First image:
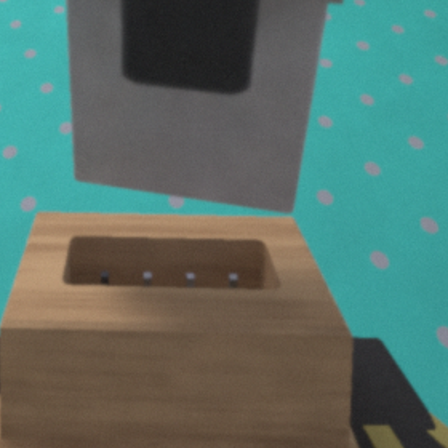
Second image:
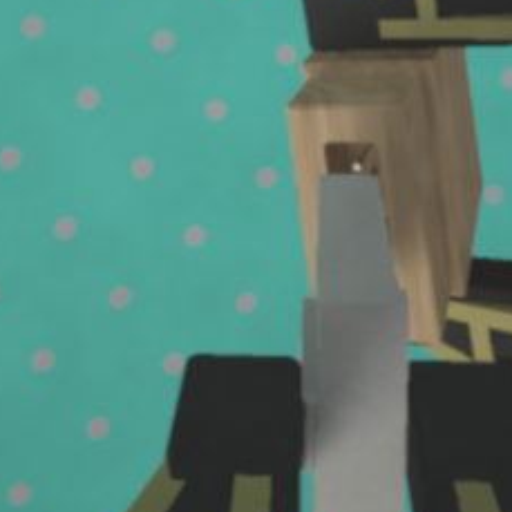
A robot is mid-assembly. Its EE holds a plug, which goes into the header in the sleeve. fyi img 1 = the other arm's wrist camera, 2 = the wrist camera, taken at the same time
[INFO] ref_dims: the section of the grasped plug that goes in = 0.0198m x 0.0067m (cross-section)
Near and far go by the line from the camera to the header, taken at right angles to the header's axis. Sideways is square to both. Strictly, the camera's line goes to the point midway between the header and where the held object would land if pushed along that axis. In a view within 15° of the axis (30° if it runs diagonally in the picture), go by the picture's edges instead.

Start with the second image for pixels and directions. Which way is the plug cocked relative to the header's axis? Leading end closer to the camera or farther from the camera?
Farther
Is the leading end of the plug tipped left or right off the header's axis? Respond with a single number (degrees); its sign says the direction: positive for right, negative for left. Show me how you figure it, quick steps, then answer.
Leading end at (345,262)
20 mm back along its center line: (358,407)
If it were straight, that would be at (283,407)
The difference has a component of 70.1 px right
At about 12.72 px/mm, that's 70.1 / 12.72 = 5.5 mm
Its tail end leans asin(5.5 / 20) = 16° that way, so its leading end points left
Final answer: -16
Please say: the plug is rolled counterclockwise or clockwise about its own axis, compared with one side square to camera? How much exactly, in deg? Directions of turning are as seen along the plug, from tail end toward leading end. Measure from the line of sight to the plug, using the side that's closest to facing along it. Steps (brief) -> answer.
Across its leading end, its midline runs from (315,261) to (375,263)
Square to the camera, that would run from (315,265) to (375,259)
So it's rolled about 7° clockwise
Final answer: Clockwise, 7°
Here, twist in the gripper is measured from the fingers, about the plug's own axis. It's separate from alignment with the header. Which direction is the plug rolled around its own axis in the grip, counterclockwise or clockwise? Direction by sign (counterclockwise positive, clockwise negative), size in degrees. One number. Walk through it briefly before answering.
Across its leading end, its midline runs from (315,261) to (375,263)
Square in the fingers, that would run from (315,261) to (375,263)
So it's rolled about 0°
Final answer: 0
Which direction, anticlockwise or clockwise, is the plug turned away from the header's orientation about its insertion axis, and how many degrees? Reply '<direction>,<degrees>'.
clockwise,9
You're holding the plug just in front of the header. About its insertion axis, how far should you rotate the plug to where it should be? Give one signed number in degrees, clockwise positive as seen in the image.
-9°
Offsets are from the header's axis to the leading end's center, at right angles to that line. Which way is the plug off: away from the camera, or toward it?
toward
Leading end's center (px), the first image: (182,170)
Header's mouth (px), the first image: (169,260)
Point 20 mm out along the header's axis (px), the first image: (172,59)
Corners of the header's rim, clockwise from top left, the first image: (70,235), (264,239), (283,290), (60,284)
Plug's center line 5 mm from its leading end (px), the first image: (184,128)
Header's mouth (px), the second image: (360,223)
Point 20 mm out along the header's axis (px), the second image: (310,338)
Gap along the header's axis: 9.5 mm
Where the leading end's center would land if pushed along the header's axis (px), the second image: (365,215)
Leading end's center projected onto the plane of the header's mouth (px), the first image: (180,266)
